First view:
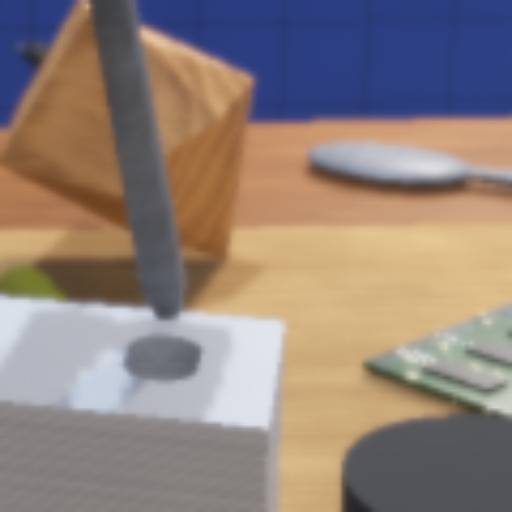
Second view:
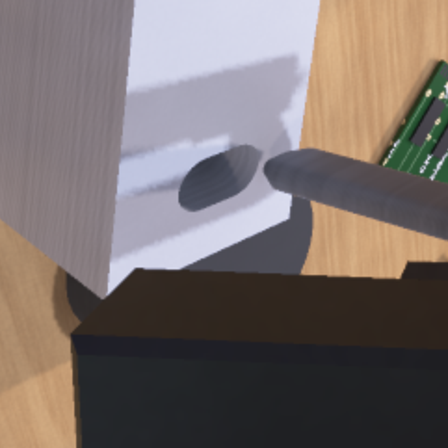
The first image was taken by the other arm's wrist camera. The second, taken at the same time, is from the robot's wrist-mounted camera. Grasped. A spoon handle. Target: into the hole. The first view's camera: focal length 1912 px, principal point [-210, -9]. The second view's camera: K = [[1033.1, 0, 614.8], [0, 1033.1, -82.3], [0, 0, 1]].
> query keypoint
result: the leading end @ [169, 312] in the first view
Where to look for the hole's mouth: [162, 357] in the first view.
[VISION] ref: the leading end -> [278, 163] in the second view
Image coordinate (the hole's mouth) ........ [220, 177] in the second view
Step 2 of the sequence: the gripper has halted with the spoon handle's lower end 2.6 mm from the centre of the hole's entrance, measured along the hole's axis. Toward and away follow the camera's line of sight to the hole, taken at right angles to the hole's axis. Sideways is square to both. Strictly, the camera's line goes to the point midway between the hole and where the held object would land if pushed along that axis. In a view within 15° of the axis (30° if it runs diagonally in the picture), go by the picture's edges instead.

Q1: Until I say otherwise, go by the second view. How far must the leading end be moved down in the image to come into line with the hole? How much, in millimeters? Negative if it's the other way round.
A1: 6.8

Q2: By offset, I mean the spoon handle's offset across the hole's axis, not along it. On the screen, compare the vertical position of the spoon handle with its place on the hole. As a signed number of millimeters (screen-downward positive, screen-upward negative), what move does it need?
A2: +6.8 mm

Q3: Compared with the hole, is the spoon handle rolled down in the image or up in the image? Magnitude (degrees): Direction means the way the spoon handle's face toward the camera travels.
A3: 0°

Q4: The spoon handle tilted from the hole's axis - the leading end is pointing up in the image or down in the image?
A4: Down

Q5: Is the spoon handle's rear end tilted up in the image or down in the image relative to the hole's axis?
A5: Up

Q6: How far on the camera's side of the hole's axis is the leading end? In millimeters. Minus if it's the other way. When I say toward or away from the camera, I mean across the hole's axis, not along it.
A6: -7.5
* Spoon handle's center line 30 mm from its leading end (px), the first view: [131, 104]
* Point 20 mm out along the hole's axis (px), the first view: [165, 216]
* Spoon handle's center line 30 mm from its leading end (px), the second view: [413, 201]
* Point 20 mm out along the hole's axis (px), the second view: [301, 229]
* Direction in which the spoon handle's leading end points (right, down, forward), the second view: [-0.89, -0.10, 0.45]
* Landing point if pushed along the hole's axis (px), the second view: [268, 157]
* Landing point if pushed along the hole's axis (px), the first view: [169, 330]

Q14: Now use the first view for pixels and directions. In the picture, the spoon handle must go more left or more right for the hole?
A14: More left

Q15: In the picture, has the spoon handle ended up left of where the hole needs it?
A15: No

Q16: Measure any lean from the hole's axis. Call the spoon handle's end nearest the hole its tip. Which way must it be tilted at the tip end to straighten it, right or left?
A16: left

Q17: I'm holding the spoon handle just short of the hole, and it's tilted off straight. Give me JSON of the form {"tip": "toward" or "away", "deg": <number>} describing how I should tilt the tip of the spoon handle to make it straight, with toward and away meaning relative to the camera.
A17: {"tip": "away", "deg": 5}

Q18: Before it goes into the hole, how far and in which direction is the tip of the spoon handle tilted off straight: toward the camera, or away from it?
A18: 5° toward the camera
